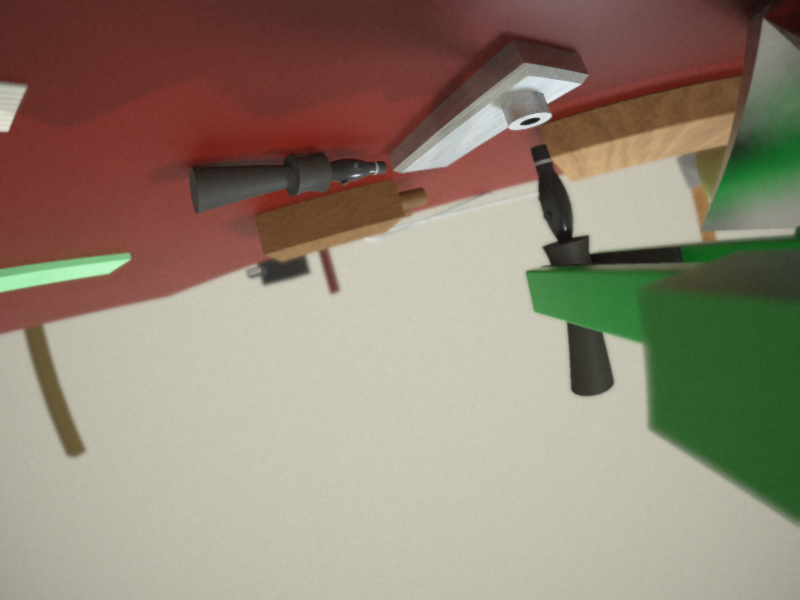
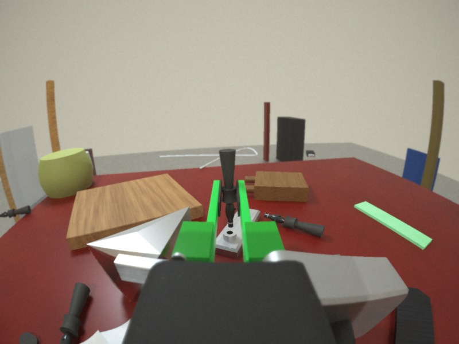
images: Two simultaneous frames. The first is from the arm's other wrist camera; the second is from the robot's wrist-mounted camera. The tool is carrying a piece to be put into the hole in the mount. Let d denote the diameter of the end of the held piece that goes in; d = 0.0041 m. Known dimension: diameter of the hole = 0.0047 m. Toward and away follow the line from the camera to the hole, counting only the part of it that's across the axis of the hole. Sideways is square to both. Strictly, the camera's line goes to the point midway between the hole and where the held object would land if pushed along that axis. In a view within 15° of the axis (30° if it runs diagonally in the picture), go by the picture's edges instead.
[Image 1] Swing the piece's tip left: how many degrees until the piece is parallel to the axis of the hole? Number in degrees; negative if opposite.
-0.3
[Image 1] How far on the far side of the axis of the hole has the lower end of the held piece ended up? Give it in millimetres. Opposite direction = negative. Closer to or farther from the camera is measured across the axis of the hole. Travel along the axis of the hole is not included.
-1
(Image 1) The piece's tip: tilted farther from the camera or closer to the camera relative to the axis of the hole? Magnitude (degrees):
2.7° closer
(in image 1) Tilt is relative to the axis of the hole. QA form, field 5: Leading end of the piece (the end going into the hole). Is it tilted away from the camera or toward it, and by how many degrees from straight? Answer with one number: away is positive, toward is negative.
-2.7°
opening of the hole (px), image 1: (530, 121)
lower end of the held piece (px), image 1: (537, 146)
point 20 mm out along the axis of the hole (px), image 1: (556, 203)
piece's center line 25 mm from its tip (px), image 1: (568, 252)
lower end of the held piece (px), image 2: (230, 226)
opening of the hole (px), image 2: (229, 232)
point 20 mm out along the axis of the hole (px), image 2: (229, 210)
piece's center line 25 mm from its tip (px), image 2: (229, 196)
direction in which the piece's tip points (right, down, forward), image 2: [0.04, 0.96, 0.26]
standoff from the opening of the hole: 7 mm
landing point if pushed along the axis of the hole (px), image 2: (230, 233)
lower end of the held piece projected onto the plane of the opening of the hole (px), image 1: (528, 120)
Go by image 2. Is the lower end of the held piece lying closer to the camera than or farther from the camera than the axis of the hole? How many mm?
1 mm closer
